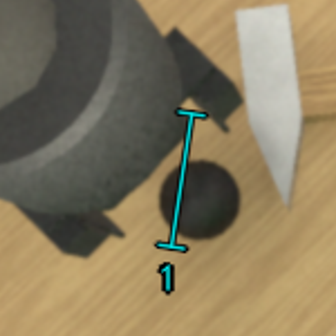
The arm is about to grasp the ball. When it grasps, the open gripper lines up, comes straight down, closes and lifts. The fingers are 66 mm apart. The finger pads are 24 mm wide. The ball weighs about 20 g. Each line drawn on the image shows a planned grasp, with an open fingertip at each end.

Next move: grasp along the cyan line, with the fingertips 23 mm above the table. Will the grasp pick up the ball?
Yes
